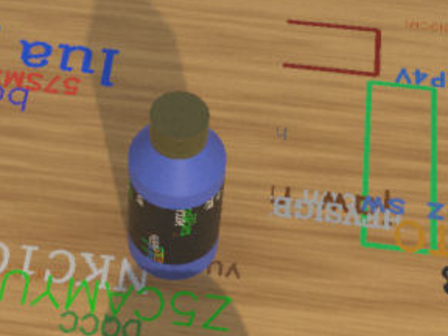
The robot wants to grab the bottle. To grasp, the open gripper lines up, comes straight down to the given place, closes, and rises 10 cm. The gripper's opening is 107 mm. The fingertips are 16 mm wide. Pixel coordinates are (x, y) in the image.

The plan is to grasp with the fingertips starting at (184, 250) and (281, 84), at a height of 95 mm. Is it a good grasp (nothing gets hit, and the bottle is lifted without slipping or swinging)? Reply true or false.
false
